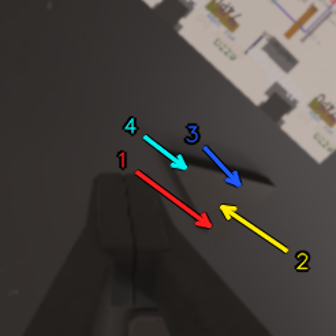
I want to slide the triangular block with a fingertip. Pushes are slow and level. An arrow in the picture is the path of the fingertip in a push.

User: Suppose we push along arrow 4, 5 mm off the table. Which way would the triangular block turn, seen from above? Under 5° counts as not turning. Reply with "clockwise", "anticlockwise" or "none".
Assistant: none
